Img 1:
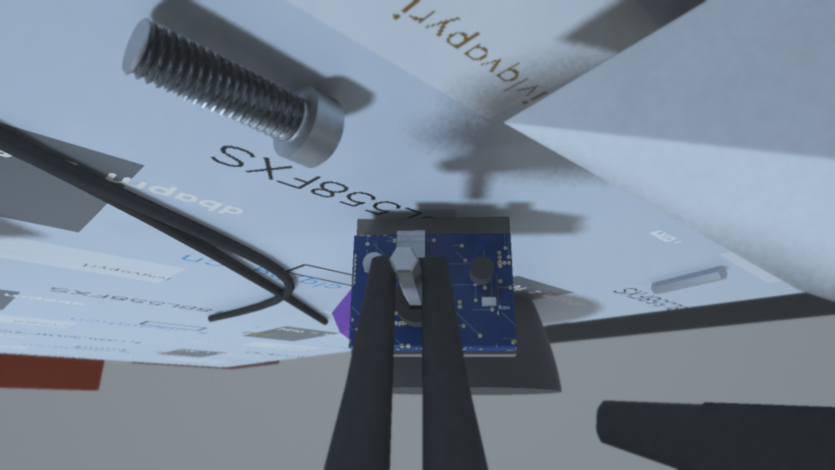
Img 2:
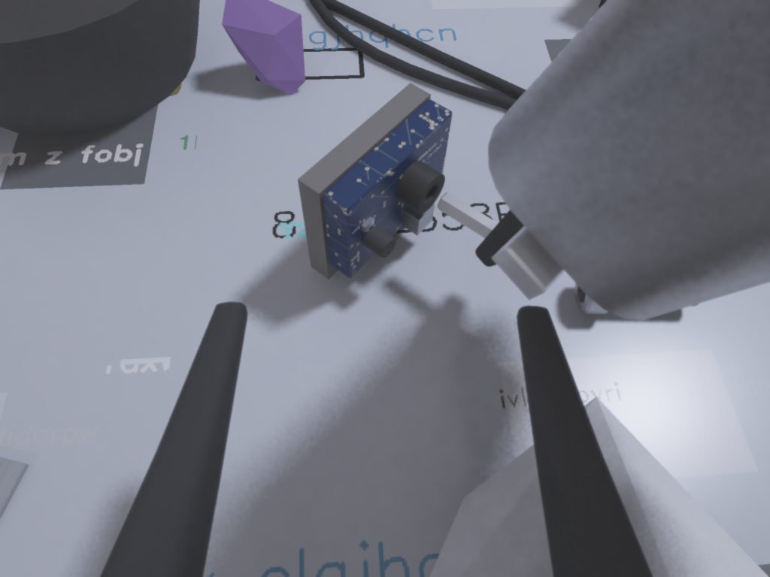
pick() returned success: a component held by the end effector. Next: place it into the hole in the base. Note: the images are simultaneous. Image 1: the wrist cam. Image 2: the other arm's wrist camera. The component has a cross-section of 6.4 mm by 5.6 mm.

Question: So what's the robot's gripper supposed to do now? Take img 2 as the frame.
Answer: It's lined up and straight, so push it straight in.
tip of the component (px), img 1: [415, 295]
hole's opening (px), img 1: [416, 298]
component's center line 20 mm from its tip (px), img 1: [410, 278]
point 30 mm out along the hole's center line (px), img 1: [408, 271]
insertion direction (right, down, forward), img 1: [0.07, 0.33, 0.94]
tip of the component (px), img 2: [442, 200]
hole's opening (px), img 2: [431, 194]
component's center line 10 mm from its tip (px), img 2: [469, 217]
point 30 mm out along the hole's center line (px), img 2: [513, 245]
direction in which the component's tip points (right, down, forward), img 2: [-0.78, -0.54, 0.30]
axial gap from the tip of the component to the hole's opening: 4 mm
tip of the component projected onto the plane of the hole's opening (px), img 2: [431, 194]
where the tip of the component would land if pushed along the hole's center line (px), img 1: [416, 298]
